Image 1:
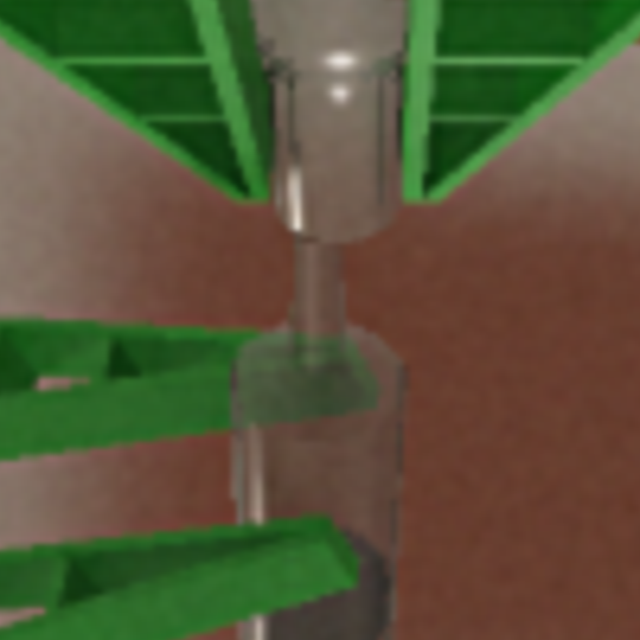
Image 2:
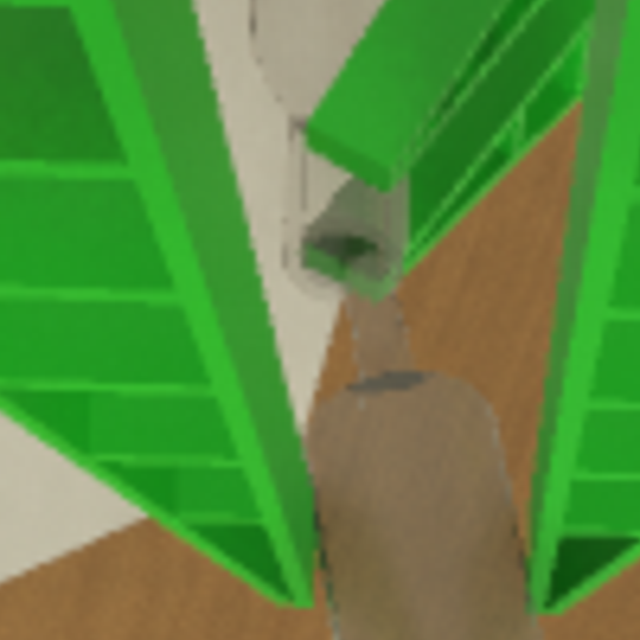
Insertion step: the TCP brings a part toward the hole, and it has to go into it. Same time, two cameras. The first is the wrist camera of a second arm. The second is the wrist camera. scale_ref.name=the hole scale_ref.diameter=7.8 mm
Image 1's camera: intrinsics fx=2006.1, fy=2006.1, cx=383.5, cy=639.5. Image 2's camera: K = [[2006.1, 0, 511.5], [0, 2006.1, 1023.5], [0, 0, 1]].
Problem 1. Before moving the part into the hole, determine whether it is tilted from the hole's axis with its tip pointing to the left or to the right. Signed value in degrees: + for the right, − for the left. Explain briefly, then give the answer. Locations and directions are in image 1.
Tip at [318, 229]
50 mm back along its center line: [318, 586]
If it were straight, that would be at [331, 524]
The difference has a component of 15.4 px to the left
At about 8.98 px/mm, that's 15.4 / 8.98 = 1.7 mm
Its rear end leans asin(1.7 / 50) = 2° that way, so its tip points to the right
=> 2
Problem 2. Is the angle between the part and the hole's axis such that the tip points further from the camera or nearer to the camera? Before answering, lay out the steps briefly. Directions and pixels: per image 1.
Tip at [318, 229]
50 mm back along its center line: [318, 586]
If it were straight, that would be at [331, 524]
The difference has a component of 65.1 px nearer to the camera
At about 7.66 px/mm, that's 65.1 / 7.66 = 8.5 mm
Its rear end leans asin(8.5 / 50) = 10° that way, so its tip points further from the camera
=> further
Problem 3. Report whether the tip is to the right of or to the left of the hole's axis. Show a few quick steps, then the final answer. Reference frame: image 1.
Tip at [318, 229], hole at [338, 194]
Gap along the axis ≈ 2.2 mm
Pushed straight in, it lands at [318, 213]
Its miss has a component of 20.8 px to the left
Scale that way ≈ 11.1 px/mm
Offset = 20.8 / 11.1 = 1.9 mm
=> left
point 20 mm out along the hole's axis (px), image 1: [342, 331]
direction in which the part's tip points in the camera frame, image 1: [0.03, -0.63, -0.78]
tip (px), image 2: [367, 270]
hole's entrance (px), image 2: [342, 263]
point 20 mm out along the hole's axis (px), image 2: [336, 442]
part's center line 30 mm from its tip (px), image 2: [419, 543]
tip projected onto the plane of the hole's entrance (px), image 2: [367, 251]
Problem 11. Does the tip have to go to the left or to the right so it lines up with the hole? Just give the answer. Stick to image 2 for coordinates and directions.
left
